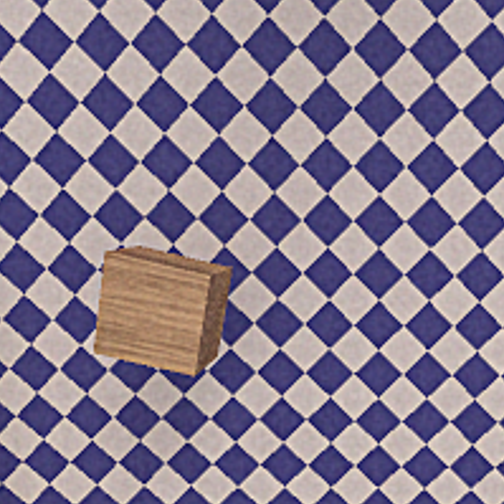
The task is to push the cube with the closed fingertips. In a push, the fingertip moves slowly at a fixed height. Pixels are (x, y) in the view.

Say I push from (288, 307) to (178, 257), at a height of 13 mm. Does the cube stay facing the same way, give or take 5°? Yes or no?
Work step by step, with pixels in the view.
In the view, it goes mostly left.
The center of mass is at (166, 308).
The push's line passes above the center of mass.
Pushing left, above the center of mass, turns it counterclockwise.
Answer: No
